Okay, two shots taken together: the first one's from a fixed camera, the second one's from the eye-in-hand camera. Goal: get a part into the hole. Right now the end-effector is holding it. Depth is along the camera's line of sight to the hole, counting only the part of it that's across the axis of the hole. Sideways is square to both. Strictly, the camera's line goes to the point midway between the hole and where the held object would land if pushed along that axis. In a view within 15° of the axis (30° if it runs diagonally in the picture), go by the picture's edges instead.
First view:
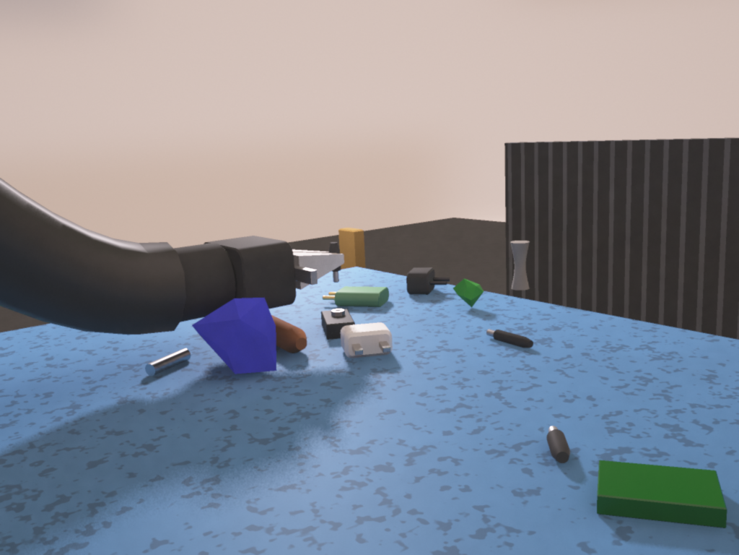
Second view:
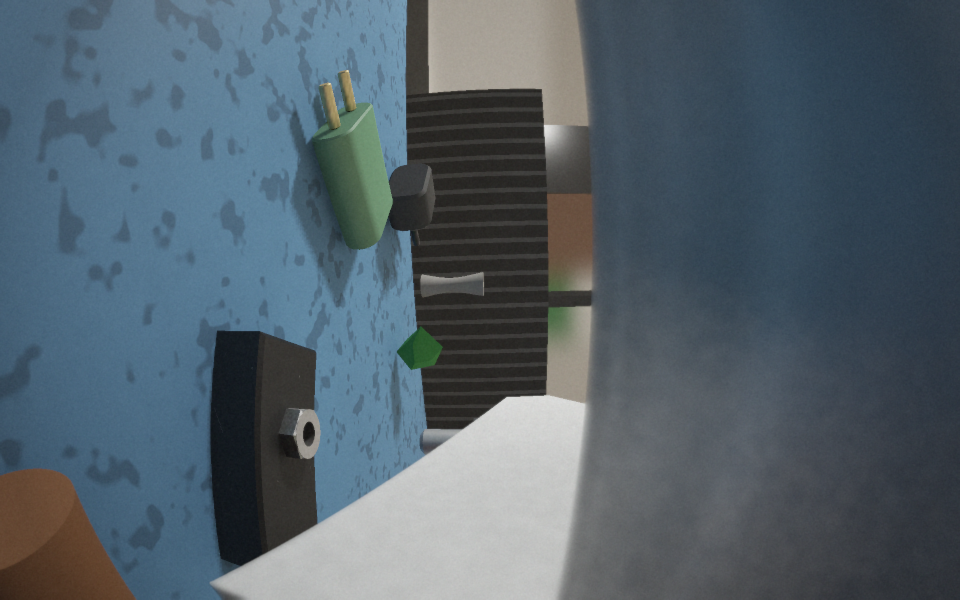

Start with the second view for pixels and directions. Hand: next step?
It's lined up and straight, so guide it straight in.
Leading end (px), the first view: (336, 282)
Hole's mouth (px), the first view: (337, 310)
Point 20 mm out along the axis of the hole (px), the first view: (336, 289)
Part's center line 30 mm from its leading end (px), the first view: (334, 249)
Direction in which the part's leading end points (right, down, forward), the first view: [0.05, 0.98, 0.19]
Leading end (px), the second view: (421, 441)
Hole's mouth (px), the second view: (308, 434)
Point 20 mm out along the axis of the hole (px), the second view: (391, 440)
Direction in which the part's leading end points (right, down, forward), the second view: [-1.00, 0.03, 0.04]
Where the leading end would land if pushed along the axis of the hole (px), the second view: (308, 433)
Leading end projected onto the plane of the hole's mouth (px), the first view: (337, 310)
